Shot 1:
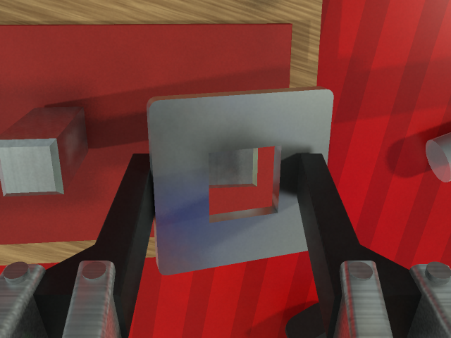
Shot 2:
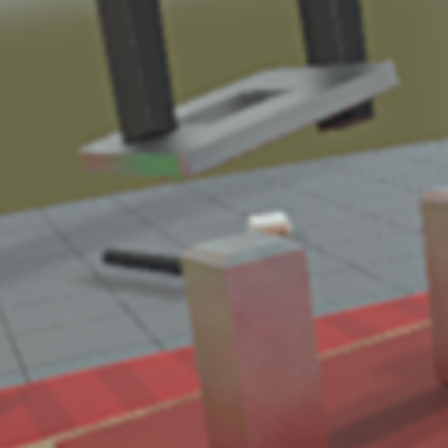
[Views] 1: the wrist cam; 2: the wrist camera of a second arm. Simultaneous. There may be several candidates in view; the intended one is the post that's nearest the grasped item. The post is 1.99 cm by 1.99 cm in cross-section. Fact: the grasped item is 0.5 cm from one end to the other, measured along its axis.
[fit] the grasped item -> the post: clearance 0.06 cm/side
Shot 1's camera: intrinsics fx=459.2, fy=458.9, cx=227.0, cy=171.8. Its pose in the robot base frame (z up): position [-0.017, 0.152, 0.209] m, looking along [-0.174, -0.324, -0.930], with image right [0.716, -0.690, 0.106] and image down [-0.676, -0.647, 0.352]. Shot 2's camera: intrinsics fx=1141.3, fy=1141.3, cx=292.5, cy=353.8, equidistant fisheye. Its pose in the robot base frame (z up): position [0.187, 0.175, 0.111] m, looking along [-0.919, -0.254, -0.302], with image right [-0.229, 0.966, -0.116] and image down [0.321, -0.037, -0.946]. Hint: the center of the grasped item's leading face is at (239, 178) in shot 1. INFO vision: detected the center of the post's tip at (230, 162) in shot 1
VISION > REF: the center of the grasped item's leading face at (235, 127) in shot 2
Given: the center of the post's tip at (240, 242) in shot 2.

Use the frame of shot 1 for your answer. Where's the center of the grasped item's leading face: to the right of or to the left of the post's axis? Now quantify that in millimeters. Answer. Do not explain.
right, 1.3 mm

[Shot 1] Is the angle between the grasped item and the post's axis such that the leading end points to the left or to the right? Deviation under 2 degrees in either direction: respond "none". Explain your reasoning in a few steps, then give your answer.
Leading end at (239, 178)
10 mm back along its center line: (251, 192)
If it were straight, that would be at (244, 191)
The difference has a component of 6.8 px to the right
At about 3.71 px/mm, that's 6.8 / 3.71 = 1.8 mm
Its rear end leans asin(1.8 / 10) = 10° that way, so its leading end points to the left
Answer: left

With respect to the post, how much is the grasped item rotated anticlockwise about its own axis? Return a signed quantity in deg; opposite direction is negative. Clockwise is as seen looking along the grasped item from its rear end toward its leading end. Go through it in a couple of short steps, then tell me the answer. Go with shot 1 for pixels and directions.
Across its leading end, its midline runs from (151, 188) to (318, 168)
Matched to the post, that would run from (151, 188) to (318, 168)
So it's rolled about 0°
Answer: 0

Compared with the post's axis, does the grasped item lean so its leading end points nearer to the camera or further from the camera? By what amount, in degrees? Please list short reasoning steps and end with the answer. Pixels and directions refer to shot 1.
Leading end at (239, 178)
10 mm back along its center line: (251, 192)
If it were straight, that would be at (244, 191)
The difference has a component of 3.0 px further from the camera
At about 3.37 px/mm, that's 3.0 / 3.37 = 0.9 mm
Its rear end leans asin(0.9 / 10) = 5° that way, so its leading end points nearer to the camera
Answer: nearer, 5 degrees

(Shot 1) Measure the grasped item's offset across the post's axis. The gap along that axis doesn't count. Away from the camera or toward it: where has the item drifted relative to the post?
Toward it

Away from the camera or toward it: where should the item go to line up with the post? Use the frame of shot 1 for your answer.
Away from it
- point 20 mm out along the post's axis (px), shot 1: (237, 184)
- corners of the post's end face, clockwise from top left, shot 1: (206, 141), (253, 140), (252, 183), (207, 185)
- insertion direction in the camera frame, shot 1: [-0.11, -0.35, 0.93]
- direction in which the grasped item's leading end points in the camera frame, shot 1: [-0.31, -0.36, 0.88]
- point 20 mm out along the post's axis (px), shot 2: (229, 150)
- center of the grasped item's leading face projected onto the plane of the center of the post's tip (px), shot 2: (250, 244)
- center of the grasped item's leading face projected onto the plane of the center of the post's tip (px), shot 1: (230, 151)
